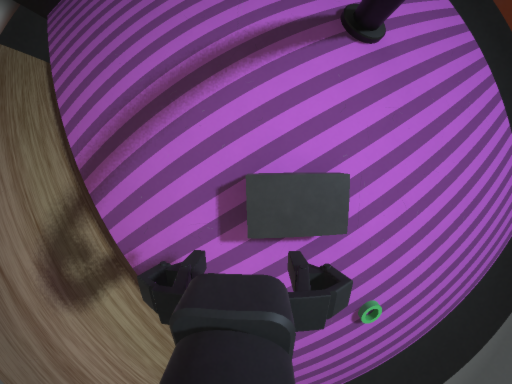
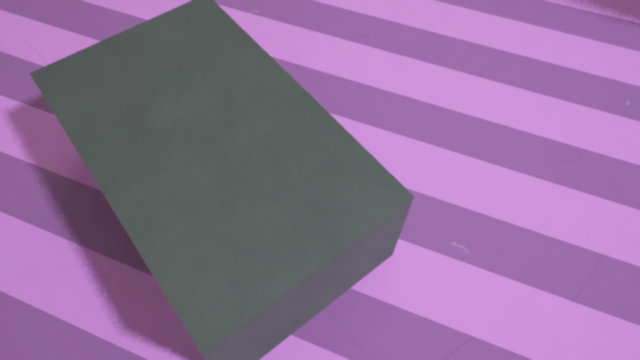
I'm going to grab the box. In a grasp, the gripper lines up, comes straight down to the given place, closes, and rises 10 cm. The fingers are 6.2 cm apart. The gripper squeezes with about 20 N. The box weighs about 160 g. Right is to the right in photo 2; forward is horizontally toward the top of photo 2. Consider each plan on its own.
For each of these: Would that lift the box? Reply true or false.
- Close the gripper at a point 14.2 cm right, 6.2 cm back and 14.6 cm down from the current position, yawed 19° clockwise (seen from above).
false
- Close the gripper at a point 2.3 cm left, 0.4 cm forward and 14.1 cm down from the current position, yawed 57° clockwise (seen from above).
false
